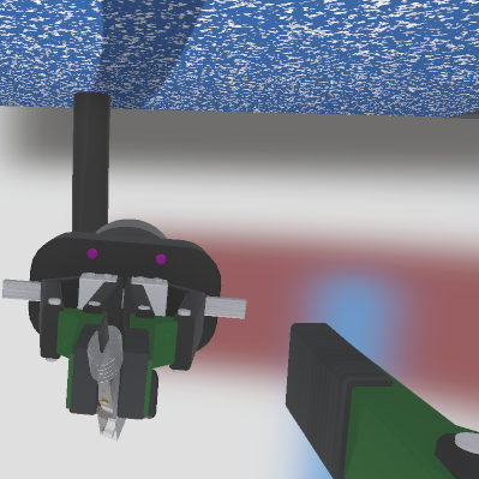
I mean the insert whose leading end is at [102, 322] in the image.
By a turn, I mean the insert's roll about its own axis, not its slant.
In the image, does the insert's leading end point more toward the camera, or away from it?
toward

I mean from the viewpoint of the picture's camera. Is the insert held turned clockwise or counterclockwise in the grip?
clockwise

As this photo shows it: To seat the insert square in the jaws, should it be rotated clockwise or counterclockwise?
counterclockwise
